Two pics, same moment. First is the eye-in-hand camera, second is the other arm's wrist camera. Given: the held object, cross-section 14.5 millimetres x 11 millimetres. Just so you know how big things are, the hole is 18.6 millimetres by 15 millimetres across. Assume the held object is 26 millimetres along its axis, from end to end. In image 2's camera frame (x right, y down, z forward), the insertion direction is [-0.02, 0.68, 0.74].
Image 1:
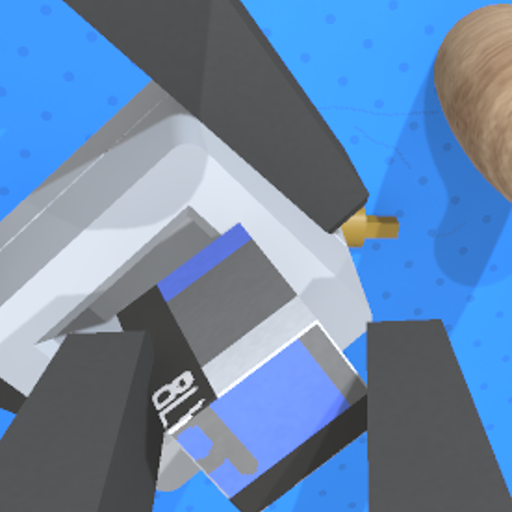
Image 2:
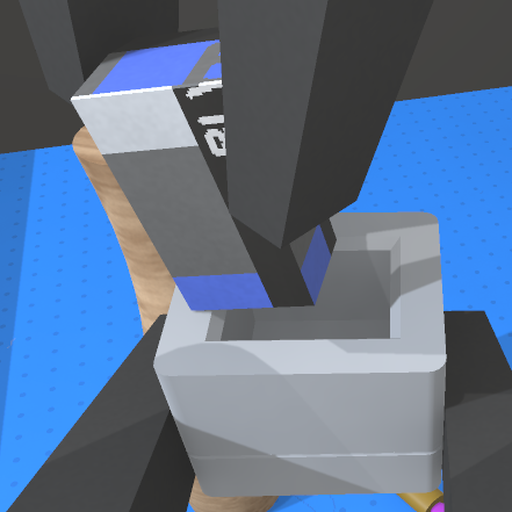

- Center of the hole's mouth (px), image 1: [176, 332]
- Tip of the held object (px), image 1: [211, 309]
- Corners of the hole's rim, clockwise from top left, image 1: [51, 344], [189, 221], [297, 319], [166, 432]
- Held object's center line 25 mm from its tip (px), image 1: [279, 418]
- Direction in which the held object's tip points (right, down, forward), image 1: [-0.39, -0.43, 0.81]
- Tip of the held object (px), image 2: [266, 275]
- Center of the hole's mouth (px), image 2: [309, 285]
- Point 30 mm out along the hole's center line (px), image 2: [273, 29]
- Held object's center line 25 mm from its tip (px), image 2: [172, 69]
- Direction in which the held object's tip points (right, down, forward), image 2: [0.18, 0.68, 0.72]
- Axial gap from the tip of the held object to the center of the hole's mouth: 1.6 mm
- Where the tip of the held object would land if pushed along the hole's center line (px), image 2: [268, 285]
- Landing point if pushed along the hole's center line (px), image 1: [210, 301]
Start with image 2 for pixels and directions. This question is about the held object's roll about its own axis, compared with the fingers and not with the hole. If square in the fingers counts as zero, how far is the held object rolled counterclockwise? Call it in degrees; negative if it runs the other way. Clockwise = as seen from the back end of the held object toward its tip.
30.1
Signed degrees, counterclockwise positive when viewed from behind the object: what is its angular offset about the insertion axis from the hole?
-9.4
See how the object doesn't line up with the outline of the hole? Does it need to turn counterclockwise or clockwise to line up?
counterclockwise
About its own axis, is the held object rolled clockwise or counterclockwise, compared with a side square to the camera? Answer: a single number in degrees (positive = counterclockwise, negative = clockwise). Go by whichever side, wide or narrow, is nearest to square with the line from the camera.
-31.5
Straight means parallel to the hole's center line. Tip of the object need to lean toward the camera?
No
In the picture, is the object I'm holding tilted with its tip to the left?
No
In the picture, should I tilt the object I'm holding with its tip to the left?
Yes
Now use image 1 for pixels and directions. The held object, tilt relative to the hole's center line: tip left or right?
Left
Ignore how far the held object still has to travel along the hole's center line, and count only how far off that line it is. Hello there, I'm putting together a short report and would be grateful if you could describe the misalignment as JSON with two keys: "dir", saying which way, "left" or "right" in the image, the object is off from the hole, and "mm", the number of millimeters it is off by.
{"dir": "right", "mm": 3.6}
